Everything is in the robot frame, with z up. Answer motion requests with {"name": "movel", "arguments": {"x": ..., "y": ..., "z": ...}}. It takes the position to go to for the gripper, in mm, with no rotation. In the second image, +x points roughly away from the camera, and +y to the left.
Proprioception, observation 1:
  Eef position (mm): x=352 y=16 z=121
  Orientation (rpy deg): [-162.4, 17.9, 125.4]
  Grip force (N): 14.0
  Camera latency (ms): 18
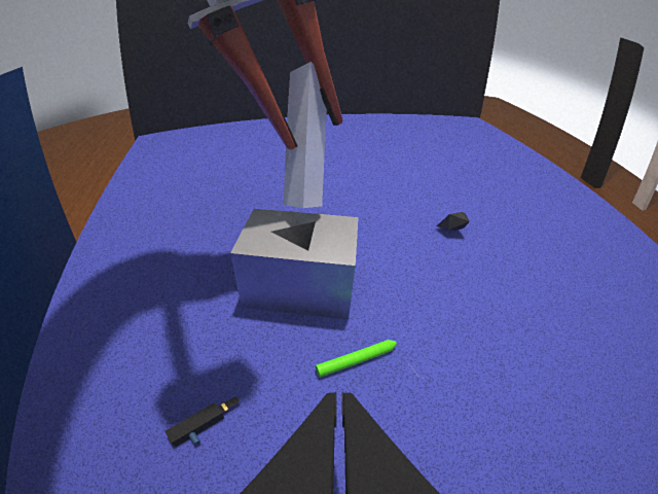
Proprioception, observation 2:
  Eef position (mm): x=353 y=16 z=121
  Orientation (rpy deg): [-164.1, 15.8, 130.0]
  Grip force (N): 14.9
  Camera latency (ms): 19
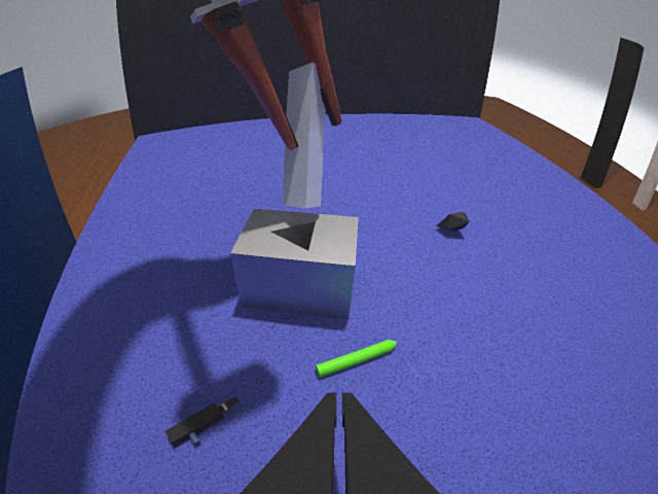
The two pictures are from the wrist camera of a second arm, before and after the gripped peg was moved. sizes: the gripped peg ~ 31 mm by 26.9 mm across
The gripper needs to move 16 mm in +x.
{"name": "movel", "arguments": {"x": 369, "y": 16, "z": 121}}
